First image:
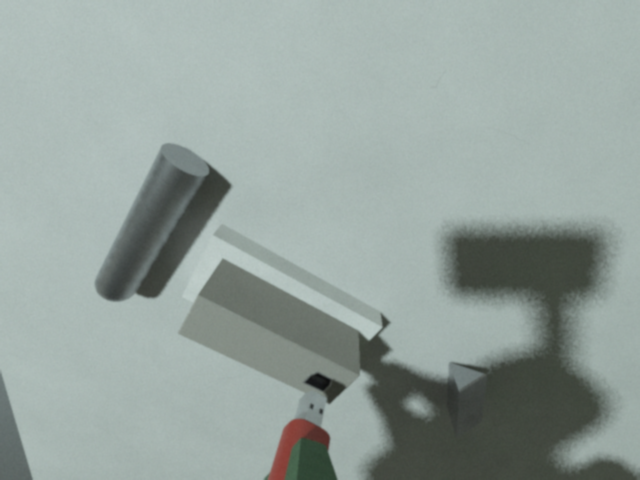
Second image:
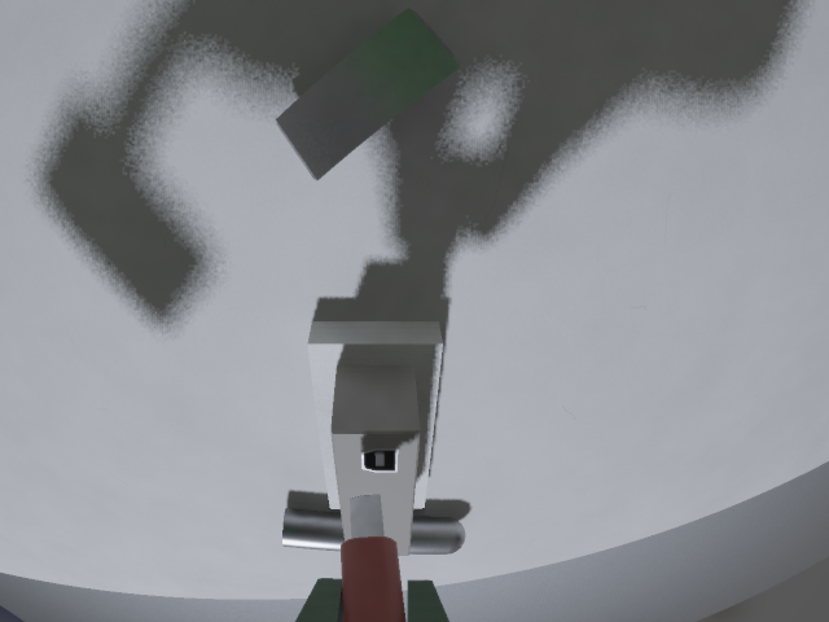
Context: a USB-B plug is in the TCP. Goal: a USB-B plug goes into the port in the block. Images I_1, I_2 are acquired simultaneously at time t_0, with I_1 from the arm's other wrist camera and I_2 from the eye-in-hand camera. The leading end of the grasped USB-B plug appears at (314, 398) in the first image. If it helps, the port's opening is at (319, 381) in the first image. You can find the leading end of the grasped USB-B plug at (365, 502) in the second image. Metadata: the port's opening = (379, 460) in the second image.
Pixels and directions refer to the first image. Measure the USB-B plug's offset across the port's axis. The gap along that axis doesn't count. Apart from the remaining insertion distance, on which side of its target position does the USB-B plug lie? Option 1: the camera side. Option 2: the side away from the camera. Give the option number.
1
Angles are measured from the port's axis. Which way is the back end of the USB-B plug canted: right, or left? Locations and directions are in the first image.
It's canted left.
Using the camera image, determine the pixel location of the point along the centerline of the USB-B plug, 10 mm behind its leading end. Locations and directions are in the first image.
(308, 426)
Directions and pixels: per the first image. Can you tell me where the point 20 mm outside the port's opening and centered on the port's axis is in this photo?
(314, 433)
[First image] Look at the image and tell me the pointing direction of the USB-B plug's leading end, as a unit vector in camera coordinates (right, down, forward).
[0.19, -0.48, 0.86]
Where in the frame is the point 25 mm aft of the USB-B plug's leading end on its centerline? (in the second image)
(373, 601)
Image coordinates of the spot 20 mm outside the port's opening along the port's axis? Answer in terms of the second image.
(381, 529)
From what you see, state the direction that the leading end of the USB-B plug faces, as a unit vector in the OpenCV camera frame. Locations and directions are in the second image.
[-0.12, -0.63, 0.77]
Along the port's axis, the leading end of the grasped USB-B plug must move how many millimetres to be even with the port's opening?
10.6 mm
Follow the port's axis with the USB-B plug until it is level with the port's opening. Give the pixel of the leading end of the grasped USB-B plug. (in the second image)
(365, 467)
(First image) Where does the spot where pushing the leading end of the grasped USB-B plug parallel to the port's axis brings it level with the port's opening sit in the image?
(317, 373)
